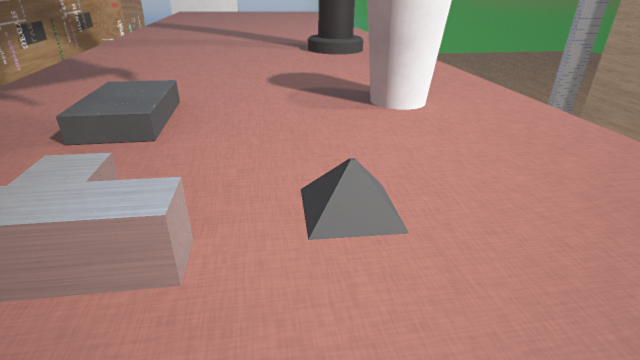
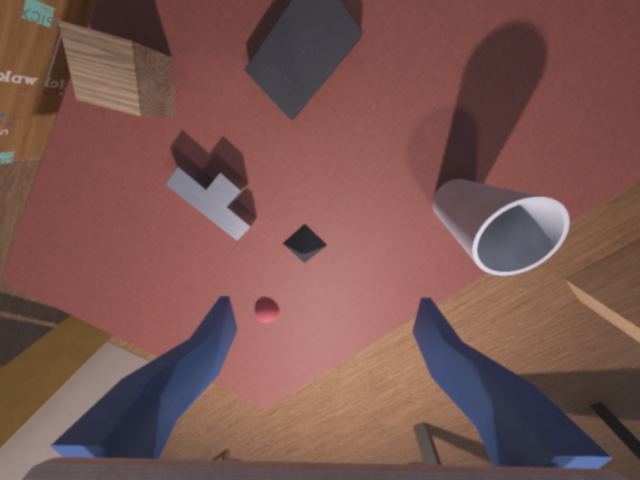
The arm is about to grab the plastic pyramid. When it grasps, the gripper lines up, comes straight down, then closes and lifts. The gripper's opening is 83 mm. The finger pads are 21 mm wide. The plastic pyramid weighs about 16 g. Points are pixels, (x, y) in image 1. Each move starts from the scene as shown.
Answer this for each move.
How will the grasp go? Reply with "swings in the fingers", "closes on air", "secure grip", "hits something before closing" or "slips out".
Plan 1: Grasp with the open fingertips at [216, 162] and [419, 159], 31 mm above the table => closes on air
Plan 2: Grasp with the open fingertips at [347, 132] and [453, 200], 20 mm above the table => closes on air
